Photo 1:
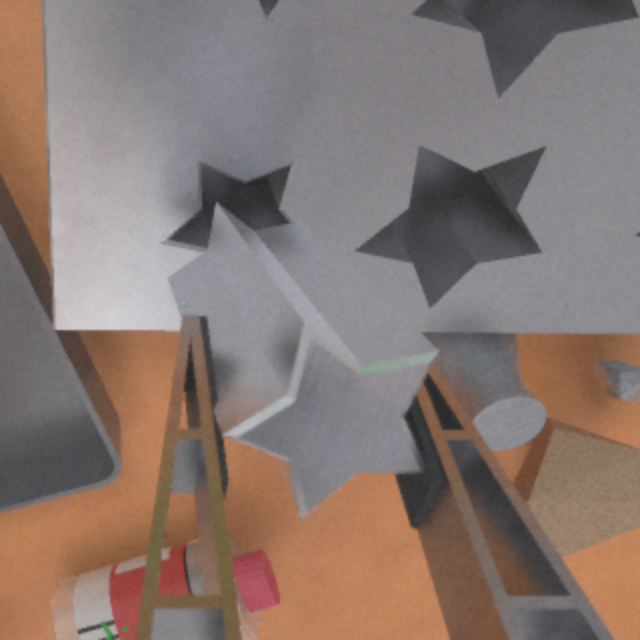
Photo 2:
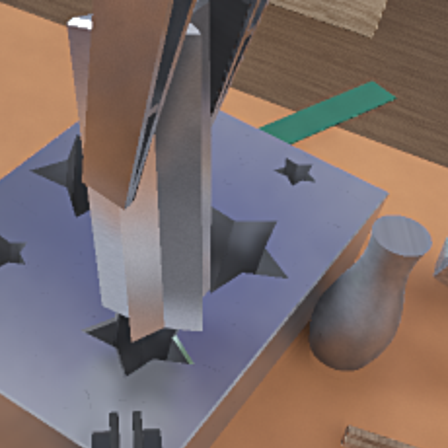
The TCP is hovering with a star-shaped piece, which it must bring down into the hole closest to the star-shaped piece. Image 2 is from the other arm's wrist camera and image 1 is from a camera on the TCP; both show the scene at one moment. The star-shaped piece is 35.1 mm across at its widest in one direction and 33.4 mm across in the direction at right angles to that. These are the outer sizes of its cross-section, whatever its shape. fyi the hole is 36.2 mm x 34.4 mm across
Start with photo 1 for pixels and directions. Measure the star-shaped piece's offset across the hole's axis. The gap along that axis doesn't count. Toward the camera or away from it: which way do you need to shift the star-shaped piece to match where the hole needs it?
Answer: Toward

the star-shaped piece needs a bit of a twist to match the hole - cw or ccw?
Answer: ccw

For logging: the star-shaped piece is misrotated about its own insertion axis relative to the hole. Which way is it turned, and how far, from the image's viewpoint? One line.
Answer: clockwise 12 degrees

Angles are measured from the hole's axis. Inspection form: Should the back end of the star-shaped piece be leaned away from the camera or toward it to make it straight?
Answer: The back end should be leaned 14° away from the camera.

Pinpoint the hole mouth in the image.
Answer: (239, 222)

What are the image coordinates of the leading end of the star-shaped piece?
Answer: (240, 269)

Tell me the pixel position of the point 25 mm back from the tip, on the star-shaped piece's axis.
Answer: (261, 302)

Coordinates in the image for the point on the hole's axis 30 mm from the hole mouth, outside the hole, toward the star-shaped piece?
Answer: (256, 286)

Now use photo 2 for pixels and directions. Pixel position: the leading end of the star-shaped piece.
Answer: (159, 310)

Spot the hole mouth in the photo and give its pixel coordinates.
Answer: (142, 333)

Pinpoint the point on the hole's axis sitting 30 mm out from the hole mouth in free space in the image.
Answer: (156, 266)

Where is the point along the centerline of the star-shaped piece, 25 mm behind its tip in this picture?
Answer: (155, 240)

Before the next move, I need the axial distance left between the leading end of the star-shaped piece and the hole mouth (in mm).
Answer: 15.1

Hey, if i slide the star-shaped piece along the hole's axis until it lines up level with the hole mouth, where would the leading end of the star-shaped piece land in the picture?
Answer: (152, 342)

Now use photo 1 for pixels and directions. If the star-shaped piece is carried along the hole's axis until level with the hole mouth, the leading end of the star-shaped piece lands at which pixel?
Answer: (233, 238)

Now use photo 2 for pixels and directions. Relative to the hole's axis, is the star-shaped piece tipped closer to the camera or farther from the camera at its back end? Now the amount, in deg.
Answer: 8 degrees farther

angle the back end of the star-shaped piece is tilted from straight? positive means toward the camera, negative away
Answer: -8°
